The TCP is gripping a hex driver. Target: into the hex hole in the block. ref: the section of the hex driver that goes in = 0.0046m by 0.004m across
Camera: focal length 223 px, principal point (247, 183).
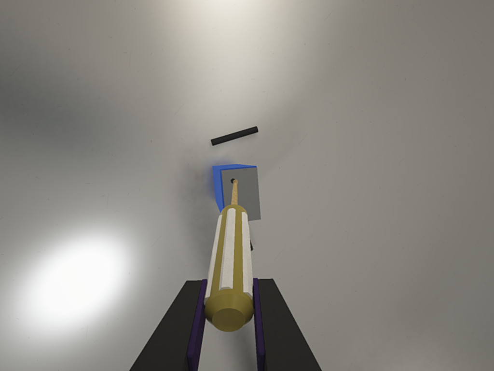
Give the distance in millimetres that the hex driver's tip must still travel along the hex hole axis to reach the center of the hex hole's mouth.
Unclear from nearly end-on: about 9 to 32 mm. A side view would help.
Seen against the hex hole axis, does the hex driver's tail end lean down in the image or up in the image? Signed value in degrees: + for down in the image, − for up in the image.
15
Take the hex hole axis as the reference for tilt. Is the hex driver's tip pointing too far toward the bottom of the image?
No
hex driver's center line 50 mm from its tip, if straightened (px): (247, 188)
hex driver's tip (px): (235, 181)
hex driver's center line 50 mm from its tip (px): (234, 206)
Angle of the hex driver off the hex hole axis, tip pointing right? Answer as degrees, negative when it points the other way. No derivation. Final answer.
10
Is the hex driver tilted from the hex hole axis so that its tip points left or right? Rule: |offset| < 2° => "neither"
right
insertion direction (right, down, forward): [-0.21, -0.10, 0.97]
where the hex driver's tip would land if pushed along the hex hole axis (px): (233, 179)
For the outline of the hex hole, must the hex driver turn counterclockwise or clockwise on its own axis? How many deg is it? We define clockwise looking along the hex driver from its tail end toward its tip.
Can't tell exactly from this view: probably between 11° clockwise and 38° counterclockwise. A closer look or another angle would help.
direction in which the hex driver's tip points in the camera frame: [-0.03, -0.35, 0.94]
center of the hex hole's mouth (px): (233, 180)
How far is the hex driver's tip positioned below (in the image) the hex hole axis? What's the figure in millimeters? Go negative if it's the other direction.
-1.0
